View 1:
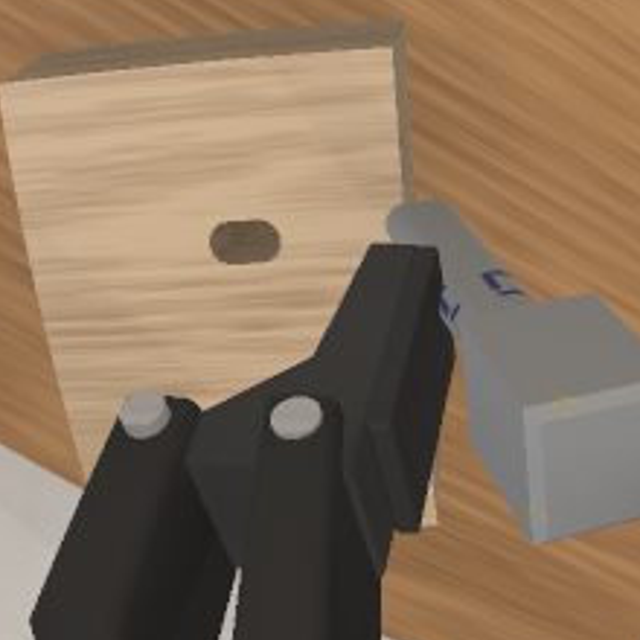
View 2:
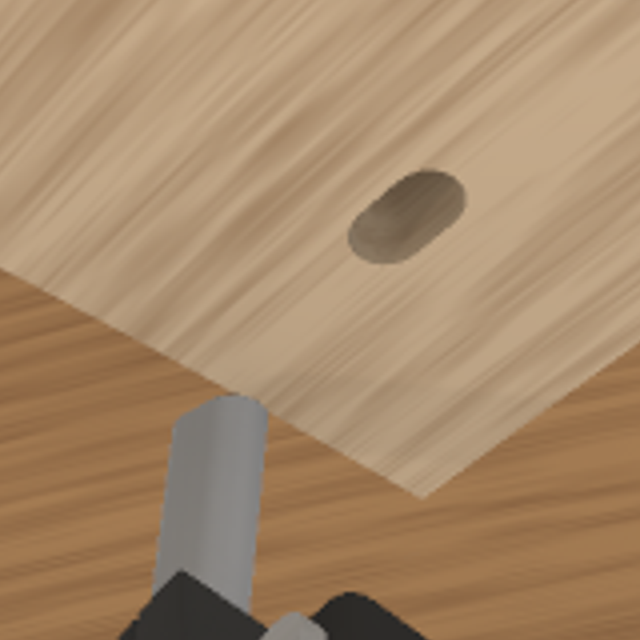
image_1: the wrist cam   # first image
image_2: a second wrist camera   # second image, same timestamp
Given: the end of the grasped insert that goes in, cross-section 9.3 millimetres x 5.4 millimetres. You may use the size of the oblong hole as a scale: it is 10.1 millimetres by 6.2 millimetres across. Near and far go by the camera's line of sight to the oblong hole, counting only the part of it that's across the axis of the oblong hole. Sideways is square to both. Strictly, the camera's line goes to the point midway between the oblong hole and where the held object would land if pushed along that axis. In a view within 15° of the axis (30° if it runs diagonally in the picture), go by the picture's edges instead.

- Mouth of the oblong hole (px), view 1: (245, 242)
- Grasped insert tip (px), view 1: (419, 220)
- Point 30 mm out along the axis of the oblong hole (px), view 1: (193, 343)
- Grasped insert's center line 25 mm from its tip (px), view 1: (471, 289)
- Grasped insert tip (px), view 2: (220, 418)
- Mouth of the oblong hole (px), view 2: (407, 218)
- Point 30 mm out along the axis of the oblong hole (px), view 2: (482, 519)
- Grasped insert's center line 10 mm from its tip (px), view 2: (208, 524)
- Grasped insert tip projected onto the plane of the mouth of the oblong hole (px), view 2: (219, 407)
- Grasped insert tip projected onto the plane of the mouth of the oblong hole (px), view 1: (419, 216)
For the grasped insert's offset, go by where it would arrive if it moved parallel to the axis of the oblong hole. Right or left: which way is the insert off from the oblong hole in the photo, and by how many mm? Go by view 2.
Left, 17.2 mm
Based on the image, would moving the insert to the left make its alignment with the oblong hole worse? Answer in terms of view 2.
Yes
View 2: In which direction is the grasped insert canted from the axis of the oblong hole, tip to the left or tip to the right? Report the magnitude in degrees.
11.8° right
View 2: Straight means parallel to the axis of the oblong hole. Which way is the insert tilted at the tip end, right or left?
Right
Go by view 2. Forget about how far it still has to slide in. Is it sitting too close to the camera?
No
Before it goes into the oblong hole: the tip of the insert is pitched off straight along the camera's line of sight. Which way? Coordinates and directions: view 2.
Toward the lens
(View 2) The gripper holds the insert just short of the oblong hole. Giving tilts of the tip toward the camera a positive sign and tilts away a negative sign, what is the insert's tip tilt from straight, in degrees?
+11.0°
